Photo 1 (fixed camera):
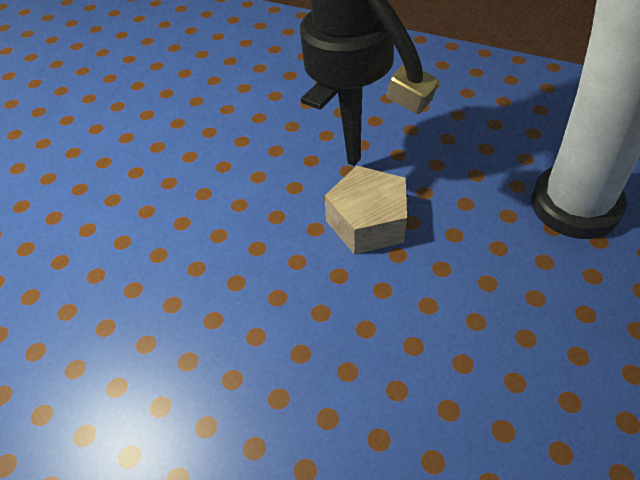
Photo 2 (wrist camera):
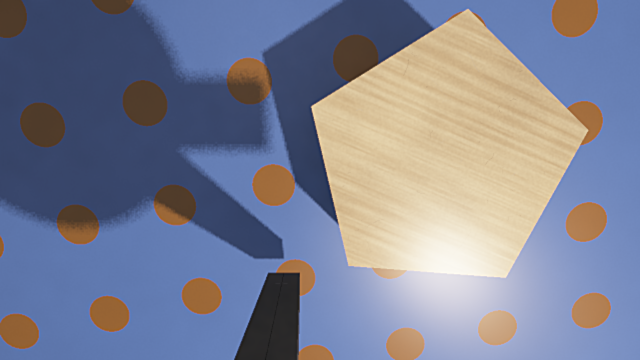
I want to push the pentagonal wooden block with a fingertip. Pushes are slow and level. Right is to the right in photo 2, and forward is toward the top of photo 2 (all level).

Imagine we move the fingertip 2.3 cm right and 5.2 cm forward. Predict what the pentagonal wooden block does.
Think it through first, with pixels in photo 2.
The push goes from (284, 280) to (341, 155).
In photo 2, it goes mostly up.
The center of mass is at (423, 156). Projected to the push's height, it's at (418, 155).
The push's line passes left of the center of mass.
Pushing up, left of the center of mass, turns it clockwise.
Answer: It slides, and turns clockwise by about 15° (seen from above).
